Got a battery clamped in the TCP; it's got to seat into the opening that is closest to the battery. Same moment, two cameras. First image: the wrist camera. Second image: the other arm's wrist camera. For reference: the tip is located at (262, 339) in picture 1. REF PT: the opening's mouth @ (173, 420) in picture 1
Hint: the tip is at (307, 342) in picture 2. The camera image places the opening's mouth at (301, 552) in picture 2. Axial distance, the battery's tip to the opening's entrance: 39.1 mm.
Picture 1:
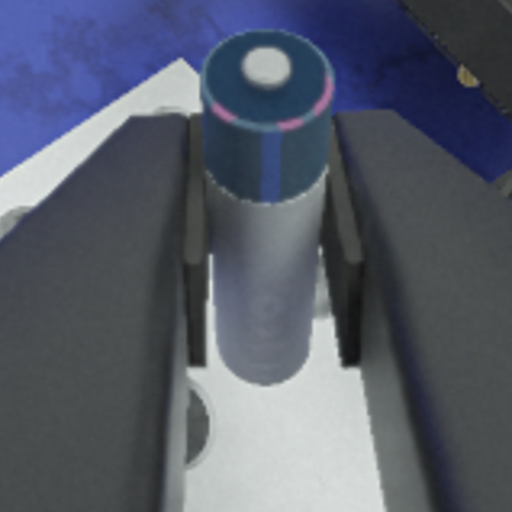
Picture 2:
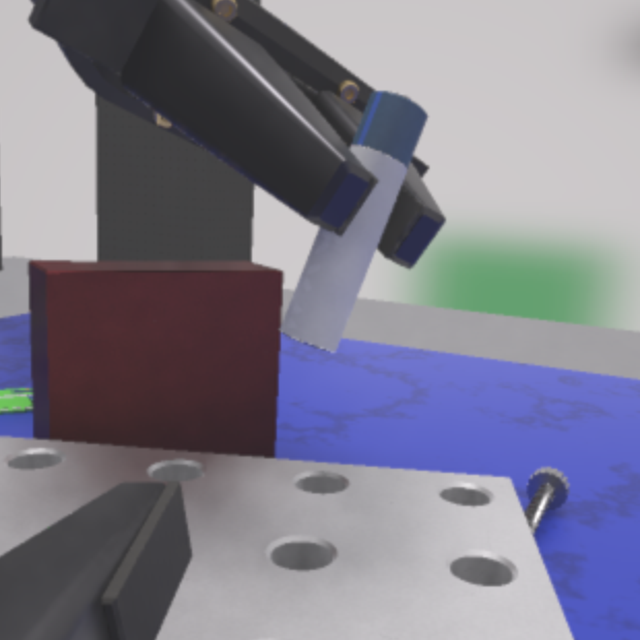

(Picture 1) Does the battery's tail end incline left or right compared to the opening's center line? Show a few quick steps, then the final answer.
Tip at (262, 339)
30 mm back along its center line: (264, 179)
If it were straight, that would be at (378, 216)
The difference has a component of 102.6 px left
At about 10.78 px/mm, that's 102.6 / 10.78 = 9.5 mm
Its tail end leans asin(9.5 / 30) = 18° that way, so its tip points right
Final answer: left

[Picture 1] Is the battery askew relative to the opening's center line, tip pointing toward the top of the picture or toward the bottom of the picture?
down

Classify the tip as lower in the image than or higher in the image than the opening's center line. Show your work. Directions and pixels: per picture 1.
Tip at (262, 339), opening at (173, 420)
Gap along the axis ≈ 39.1 mm
Pushed straight in, it lands at (171, 436)
Its miss has a component of 15.8 px toward the bottom of the picture
Scale that way ≈ 7.67 px/mm
Offset = 15.8 / 7.67 = 2.1 mm
Final answer: lower

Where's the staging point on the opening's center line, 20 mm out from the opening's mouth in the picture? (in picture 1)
(213, 375)

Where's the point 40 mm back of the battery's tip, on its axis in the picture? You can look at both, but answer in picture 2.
(391, 125)

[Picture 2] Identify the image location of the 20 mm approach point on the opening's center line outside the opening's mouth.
(307, 449)

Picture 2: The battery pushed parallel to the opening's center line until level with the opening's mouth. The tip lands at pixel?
(296, 547)
